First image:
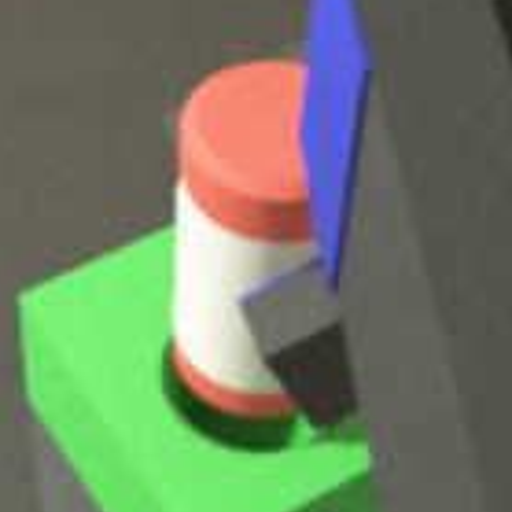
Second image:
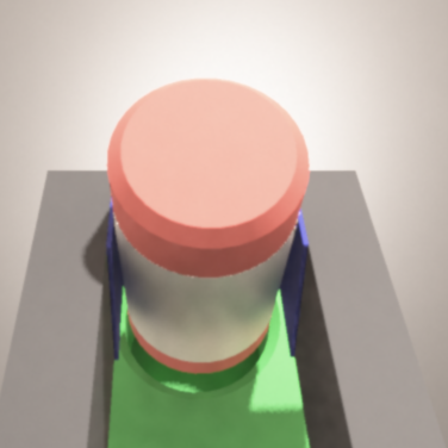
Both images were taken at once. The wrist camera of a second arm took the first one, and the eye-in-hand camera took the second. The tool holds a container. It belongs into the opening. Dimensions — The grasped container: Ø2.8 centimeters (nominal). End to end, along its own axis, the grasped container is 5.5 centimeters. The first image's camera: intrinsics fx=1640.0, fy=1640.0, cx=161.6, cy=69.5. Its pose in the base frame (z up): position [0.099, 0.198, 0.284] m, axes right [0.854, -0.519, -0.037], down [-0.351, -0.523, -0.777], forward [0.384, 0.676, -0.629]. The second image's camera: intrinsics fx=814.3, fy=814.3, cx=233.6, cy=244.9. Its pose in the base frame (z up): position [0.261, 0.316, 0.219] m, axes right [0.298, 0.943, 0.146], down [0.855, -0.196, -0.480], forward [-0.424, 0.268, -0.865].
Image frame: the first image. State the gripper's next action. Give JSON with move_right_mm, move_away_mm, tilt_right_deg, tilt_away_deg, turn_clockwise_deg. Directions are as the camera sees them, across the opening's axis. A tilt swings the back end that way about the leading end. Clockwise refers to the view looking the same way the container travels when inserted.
{"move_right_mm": 0.3, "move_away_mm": -0.2, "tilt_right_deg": 0, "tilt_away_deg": 0, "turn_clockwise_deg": 0}
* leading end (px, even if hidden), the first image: (257, 353)
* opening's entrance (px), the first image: (258, 372)
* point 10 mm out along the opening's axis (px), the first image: (261, 335)
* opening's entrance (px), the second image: (197, 318)
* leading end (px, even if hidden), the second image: (199, 308)
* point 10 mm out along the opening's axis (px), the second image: (199, 298)
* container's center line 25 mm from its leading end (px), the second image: (203, 250)
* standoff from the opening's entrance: 4.8 mm
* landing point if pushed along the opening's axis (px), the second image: (199, 317)
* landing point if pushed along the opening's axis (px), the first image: (256, 371)

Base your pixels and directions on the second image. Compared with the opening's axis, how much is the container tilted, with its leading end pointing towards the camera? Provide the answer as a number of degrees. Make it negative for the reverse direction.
0
